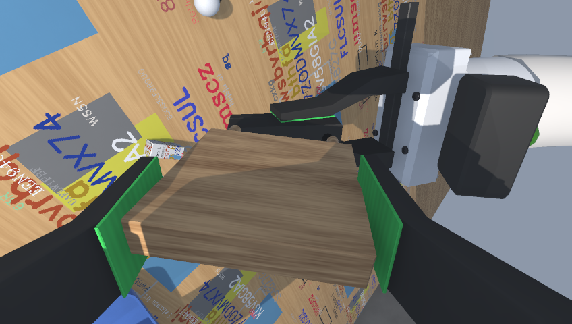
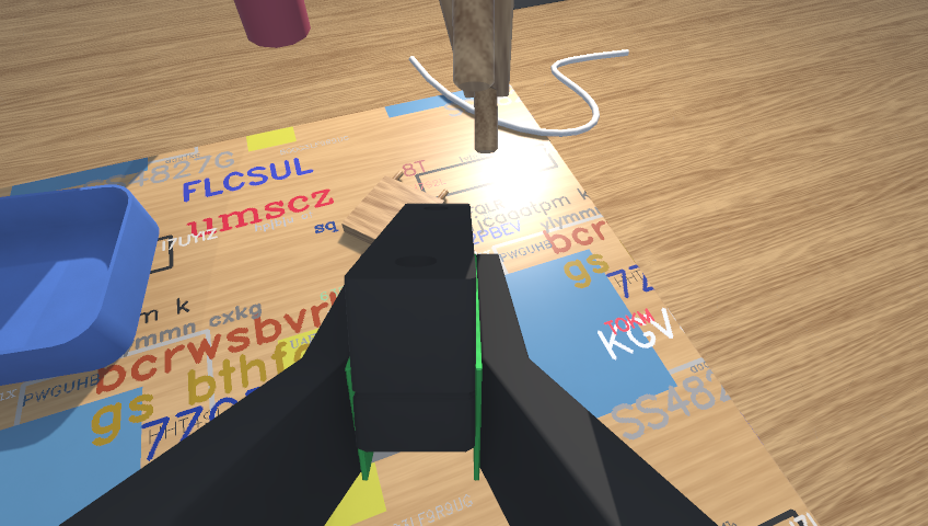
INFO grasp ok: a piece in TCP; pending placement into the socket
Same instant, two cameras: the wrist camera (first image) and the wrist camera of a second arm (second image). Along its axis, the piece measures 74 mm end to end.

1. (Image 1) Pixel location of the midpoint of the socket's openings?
(285, 139)
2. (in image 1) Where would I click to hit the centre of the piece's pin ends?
(283, 135)
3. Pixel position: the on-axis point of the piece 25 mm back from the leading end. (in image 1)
(275, 159)
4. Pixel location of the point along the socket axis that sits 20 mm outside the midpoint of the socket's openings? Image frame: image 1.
(289, 156)
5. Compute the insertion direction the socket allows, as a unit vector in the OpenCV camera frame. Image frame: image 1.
[-0.10, -0.45, 0.89]
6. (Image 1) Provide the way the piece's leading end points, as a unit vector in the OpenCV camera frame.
[0.11, -0.45, 0.88]
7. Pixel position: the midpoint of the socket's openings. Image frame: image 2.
(428, 227)
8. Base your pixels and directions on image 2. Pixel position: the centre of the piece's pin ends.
(481, 128)
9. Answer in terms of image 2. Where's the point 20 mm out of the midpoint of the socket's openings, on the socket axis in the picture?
(426, 107)
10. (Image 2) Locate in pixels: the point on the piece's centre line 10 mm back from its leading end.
(481, 68)
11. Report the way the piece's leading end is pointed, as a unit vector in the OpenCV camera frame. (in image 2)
[0.01, 1.00, 0.06]
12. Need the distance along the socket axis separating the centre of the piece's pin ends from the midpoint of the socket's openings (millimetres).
17
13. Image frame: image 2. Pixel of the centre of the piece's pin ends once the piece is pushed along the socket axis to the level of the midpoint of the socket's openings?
(480, 224)
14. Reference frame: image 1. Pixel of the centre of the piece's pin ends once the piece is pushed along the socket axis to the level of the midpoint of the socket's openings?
(280, 123)
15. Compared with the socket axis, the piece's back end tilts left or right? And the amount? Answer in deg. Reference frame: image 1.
12 deg left
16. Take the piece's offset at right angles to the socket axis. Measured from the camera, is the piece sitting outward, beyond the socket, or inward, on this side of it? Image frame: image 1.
Inward
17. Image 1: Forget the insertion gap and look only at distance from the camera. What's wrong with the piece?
Too close to the camera.
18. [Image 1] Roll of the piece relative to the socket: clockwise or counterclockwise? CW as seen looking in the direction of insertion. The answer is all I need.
clockwise
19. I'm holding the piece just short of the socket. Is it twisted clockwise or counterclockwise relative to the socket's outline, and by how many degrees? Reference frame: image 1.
Clockwise, 5 degrees.
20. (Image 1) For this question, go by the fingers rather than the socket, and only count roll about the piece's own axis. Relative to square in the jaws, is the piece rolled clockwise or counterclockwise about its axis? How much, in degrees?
5 deg clockwise
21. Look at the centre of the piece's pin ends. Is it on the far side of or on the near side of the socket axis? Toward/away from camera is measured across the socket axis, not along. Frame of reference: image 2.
far side
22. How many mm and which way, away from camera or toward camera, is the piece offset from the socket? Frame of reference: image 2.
2 mm away from the camera.
